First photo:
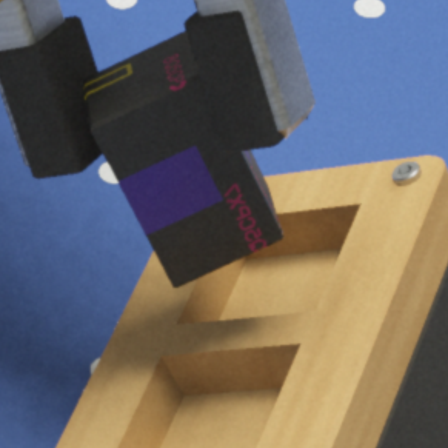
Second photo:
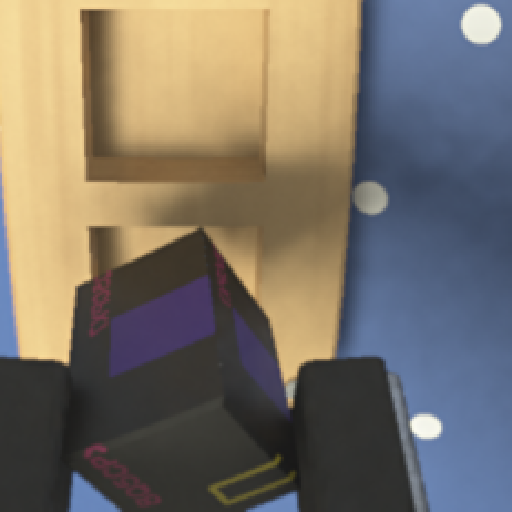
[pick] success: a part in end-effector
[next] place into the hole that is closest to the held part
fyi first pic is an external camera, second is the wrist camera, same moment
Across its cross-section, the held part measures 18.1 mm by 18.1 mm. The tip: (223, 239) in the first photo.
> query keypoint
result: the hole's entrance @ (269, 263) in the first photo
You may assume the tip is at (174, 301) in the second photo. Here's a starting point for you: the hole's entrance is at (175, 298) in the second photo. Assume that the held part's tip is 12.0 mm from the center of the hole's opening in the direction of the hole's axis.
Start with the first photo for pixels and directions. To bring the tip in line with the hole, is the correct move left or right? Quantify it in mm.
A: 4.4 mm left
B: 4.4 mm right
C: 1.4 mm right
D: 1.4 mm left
B
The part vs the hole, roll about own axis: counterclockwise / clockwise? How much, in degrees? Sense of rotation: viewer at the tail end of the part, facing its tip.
30° counterclockwise
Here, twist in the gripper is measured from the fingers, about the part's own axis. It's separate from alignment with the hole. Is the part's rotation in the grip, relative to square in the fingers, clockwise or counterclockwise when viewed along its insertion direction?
Counterclockwise
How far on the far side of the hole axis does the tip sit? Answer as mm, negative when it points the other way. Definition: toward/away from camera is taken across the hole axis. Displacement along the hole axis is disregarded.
-6.1
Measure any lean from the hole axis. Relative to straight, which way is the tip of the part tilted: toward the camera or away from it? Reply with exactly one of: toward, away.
toward
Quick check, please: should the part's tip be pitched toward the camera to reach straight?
No
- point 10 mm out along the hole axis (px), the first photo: (243, 216)
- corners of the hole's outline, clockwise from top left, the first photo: (225, 219), (361, 203), (315, 311), (176, 324)
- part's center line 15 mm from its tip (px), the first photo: (182, 158)
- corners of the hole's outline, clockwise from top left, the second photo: (87, 225), (263, 226), (257, 361), (95, 361)
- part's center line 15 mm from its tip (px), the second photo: (180, 382)
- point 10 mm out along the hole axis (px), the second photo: (175, 338)
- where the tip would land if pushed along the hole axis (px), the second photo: (175, 255)
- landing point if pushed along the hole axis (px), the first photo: (254, 296)
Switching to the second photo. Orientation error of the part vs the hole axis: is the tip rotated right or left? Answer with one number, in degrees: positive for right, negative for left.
-3
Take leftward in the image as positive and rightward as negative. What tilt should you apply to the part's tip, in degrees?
-3°
